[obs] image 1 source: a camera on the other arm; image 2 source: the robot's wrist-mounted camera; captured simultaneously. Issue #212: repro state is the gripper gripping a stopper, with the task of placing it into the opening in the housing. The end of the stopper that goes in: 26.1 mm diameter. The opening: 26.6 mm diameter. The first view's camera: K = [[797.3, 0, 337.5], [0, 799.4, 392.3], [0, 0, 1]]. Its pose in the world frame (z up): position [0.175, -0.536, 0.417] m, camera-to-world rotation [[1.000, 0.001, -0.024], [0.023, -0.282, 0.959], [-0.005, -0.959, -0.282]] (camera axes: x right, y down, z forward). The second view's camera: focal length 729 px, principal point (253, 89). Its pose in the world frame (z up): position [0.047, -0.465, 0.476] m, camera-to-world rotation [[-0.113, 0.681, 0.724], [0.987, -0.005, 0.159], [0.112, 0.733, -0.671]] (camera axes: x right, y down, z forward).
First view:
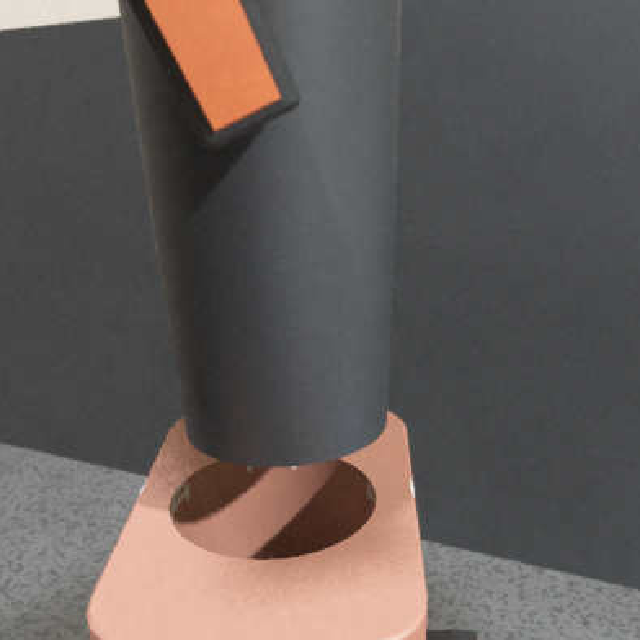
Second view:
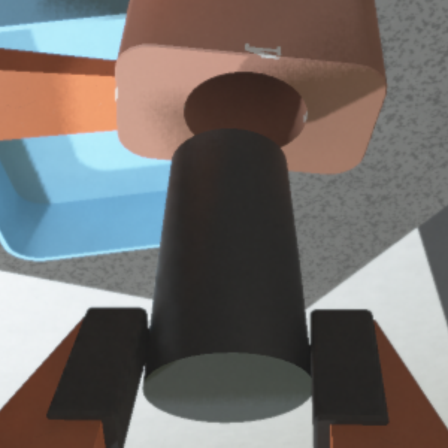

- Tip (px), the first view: (287, 421)
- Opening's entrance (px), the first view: (273, 497)
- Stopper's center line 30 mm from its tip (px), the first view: (271, 161)
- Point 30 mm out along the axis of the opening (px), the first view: (260, 271)
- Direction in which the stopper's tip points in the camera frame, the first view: [0.03, 0.93, 0.37]
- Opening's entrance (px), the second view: (245, 115)
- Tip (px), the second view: (229, 166)
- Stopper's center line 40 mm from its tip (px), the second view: (228, 355)
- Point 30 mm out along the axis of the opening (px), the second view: (240, 235)
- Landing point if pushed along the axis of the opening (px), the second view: (231, 122)
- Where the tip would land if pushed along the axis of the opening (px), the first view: (291, 509)
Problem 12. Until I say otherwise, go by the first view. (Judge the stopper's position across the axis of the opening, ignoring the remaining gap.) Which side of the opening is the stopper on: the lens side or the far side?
the lens side
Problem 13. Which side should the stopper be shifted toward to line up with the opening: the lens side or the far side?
the far side
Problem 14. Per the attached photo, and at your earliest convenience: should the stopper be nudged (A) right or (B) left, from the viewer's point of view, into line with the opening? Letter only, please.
B
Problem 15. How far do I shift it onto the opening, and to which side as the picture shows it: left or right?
2.2 mm to the left
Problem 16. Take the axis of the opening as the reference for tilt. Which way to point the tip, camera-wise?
Away from the camera.
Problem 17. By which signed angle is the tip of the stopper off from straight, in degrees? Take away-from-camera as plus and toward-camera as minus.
-2°
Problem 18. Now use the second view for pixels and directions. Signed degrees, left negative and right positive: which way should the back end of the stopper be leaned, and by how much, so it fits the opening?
-2°
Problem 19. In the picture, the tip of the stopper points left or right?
left
